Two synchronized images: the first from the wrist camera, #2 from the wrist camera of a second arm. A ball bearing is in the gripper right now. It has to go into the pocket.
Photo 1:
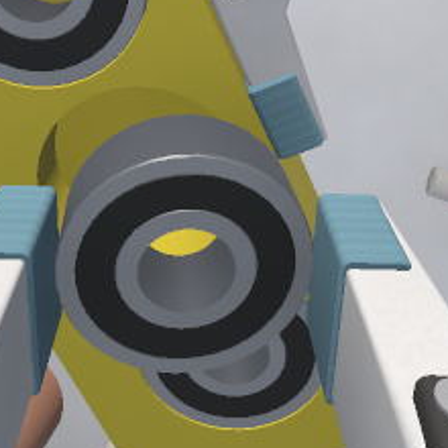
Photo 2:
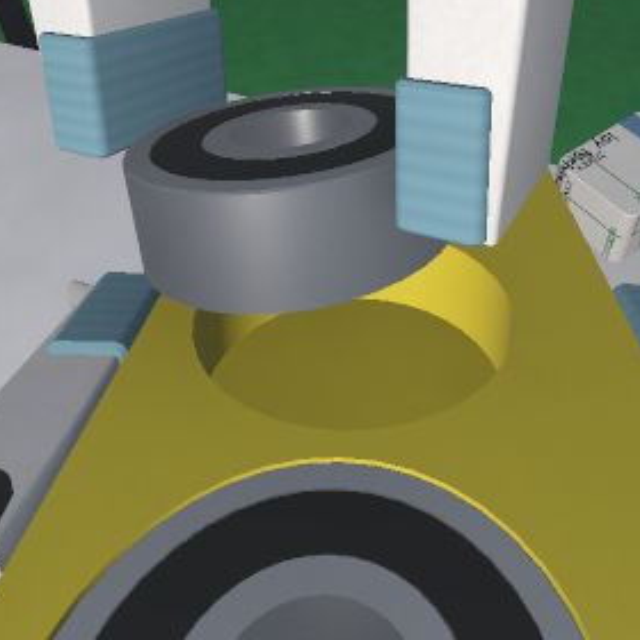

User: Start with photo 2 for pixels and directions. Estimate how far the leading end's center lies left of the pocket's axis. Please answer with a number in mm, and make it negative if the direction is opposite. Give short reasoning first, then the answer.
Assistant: Leading end at (303,224), pocket at (355,305)
Gap along the axis ≈ 9.9 mm
Pushed straight in, it lands at (305,287)
Its miss has a component of 49.5 px left
Scale that way ≈ 7.31 px/mm
Offset = 49.5 / 7.31 = 6.8 mm
=> 6.8
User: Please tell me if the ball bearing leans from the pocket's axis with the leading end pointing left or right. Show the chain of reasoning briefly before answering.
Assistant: Leading end at (303,224)
10 mm back along its center line: (294,155)
If it were straight, that would be at (302,157)
The difference has a component of 7.8 px left
At about 7.68 px/mm, that's 7.8 / 7.68 = 1.0 mm
Its tail end leans asin(1.0 / 10) = 6° that way, so its leading end points right
=> right
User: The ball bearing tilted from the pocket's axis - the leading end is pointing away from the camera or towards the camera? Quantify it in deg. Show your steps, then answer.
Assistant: Leading end at (303,224)
10 mm back along its center line: (294,155)
If it were straight, that would be at (302,157)
The difference has a component of 2.1 px away from the camera
At about 3.07 px/mm, that's 2.1 / 3.07 = 0.7 mm
Its tail end leans asin(0.7 / 10) = 4° that way, so its leading end points towards the camera
=> towards, 4°
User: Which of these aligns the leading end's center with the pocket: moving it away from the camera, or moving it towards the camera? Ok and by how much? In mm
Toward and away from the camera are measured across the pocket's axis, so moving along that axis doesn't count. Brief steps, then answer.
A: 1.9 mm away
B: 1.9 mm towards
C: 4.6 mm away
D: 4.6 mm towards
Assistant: Photo 2: leading end at (303,224), pocket at (355,305)
Photo 1: leading end at (180,218), pocket at (142,185)
Let g be the gap along the axis, d the offset away from photo 2's camera, and s the offset to the right in photo 2
s ≈ -6.8 mm
In photo 2 it looks 10.5 mm out along the axis: 0.81 g + 0.59 d + 0.03 s = 10.5
In photo 1 it looks 8.1 mm across the axis (right is positive): 0.67 d - 0.74 s = 8.1
Solving: g = 9.9 mm, d = 4.6 mm
=> D
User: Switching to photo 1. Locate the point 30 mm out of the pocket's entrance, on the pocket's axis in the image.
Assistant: (119,295)
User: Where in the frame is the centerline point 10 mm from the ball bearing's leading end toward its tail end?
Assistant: (184,255)
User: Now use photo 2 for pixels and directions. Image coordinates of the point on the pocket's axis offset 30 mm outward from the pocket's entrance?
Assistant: (355,93)
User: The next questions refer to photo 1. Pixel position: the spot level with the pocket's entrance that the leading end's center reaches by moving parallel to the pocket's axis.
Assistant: (183,188)
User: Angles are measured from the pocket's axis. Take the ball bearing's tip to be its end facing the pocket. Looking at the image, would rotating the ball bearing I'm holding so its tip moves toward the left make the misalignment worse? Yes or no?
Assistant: Yes
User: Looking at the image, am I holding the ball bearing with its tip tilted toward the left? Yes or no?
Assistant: Yes
